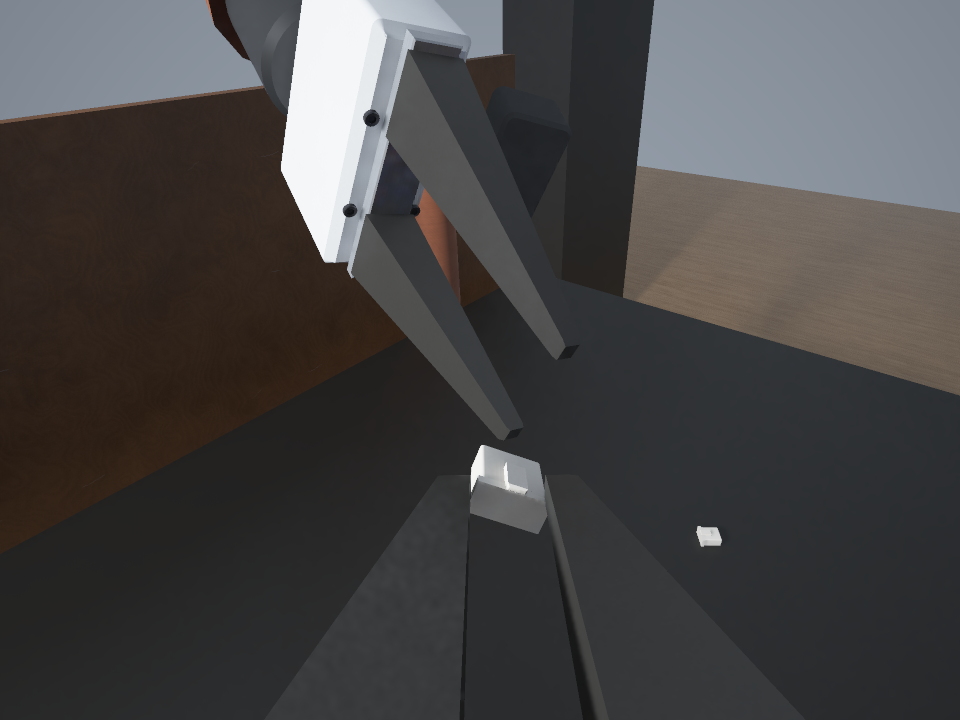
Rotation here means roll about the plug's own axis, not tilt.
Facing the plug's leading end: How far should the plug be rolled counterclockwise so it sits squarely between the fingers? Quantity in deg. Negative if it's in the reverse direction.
-21

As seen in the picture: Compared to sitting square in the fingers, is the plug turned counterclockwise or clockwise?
clockwise

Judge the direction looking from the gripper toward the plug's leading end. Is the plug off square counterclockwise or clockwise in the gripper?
clockwise

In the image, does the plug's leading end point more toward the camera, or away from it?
away
